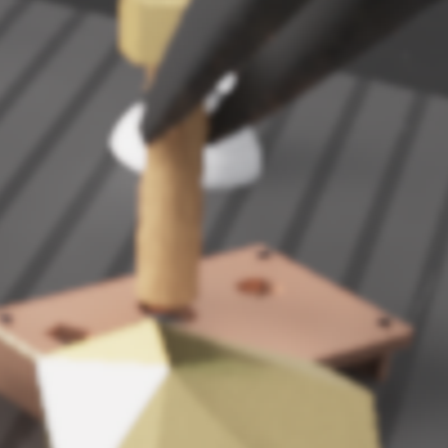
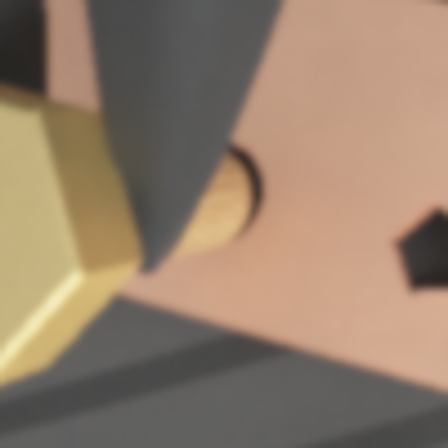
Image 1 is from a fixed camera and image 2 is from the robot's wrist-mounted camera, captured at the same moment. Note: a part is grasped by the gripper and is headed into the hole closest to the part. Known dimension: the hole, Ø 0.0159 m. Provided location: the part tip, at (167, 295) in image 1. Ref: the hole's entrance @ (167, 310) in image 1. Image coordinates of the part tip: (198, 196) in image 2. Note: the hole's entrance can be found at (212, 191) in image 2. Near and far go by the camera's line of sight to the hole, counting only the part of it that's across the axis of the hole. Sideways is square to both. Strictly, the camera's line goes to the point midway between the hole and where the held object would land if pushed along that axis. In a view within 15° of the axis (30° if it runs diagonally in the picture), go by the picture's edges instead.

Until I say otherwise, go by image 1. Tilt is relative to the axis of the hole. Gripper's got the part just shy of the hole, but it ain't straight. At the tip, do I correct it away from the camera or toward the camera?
Away

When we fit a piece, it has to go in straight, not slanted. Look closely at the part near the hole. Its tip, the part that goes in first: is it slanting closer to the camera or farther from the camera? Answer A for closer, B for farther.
A

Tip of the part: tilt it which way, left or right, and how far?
8° to the left

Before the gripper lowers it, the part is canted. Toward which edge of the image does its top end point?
Left

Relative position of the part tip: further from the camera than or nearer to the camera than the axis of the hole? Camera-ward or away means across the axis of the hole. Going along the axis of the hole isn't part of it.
Further

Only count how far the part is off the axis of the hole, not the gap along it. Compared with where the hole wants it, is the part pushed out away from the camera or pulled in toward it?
Pushed out

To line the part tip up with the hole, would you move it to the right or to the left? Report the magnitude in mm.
Right, 1 mm
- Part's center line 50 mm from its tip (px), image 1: (177, 106)
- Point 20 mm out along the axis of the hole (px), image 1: (182, 239)
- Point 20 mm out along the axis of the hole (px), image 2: (167, 172)
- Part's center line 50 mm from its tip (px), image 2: (60, 214)
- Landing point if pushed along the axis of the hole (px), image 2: (205, 199)
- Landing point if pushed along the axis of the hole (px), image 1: (165, 308)

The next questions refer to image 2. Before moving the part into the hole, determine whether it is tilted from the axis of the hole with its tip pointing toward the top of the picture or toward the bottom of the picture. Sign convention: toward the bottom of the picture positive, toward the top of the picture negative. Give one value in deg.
-8
